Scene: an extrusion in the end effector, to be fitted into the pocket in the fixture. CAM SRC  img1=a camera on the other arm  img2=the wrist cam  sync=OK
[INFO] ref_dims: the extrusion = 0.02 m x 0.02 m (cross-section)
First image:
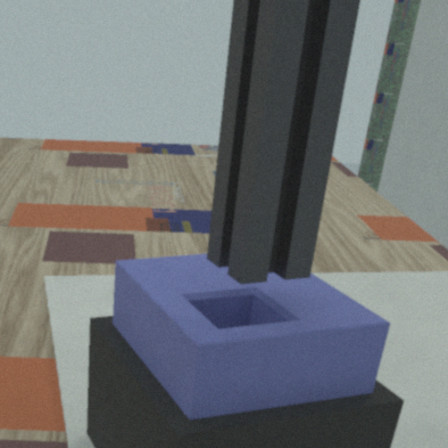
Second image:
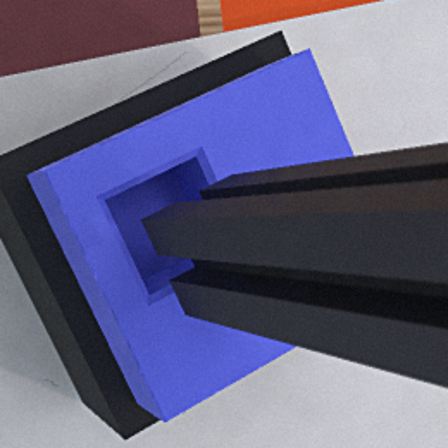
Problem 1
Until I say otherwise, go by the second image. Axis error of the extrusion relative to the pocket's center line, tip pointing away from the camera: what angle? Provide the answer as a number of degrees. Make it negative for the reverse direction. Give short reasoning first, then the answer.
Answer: If it were straight, the extrusion would be seen about 20° from end-on
It's seen about 20° from end-on
Its rear end leans 20 - 20 = 0°
Answer: 0
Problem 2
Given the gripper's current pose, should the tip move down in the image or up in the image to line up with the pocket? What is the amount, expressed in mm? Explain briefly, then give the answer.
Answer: Tip at x=208, y=244, pocket at x=175, y=225
Gap along the axis ≈ 9.9 mm
Pushed straight in, it lands at x=192, y=243
Its miss has a component of 17.1 px down in the image
Scale that way ≈ 5.02 px/mm
Offset = 17.1 / 5.02 = 3.4 mm
Answer: Up, 3.4 mm
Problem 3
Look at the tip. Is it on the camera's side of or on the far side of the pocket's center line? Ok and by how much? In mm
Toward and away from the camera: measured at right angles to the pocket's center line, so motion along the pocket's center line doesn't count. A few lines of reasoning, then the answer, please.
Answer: The second image: tip at x=208, y=244, pocket at x=175, y=225
The first image: tip at x=256, y=267, pocket at x=238, y=306
Let g be the gap along the axis, d the offset away from the second image's camera, and s the offset downward in the second image
s ≈ 3.4 mm
In the second image it looks 6.4 mm out along the axis: 0.3 g + 0.95 d - 0.03 s = 6.4
In the first image it looks 10.6 mm out along the axis: 0.93 g + 0.37 d + 0.01 s = 10.6
Solving: g = 9.9 mm, d = 3.7 mm
Answer: Far side, 3.7 mm
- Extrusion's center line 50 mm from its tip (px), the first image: x=286, y=59
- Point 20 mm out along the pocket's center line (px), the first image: x=249, y=233
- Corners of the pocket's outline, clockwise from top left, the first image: x=187, y=295, x=254, y=289, x=292, y=318, x=220, y=326
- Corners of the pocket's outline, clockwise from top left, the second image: x=106, y=200, x=198, y=155, x=240, y=249, x=151, y=295
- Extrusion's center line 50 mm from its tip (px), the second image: x=328, y=250
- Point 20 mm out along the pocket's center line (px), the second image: x=209, y=225
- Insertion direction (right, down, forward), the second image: [-0.36, -0.03, 0.93]
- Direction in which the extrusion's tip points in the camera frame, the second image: [-0.36, -0.02, 0.93]
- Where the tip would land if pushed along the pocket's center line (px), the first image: x=251, y=302
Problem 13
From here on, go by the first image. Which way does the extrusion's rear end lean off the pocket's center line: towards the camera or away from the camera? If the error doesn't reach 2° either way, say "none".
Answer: none
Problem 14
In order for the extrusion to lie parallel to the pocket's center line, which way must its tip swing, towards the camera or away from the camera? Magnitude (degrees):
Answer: 0°
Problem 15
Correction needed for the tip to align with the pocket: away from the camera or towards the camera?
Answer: Towards
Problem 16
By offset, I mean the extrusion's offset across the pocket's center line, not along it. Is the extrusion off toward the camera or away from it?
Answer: away
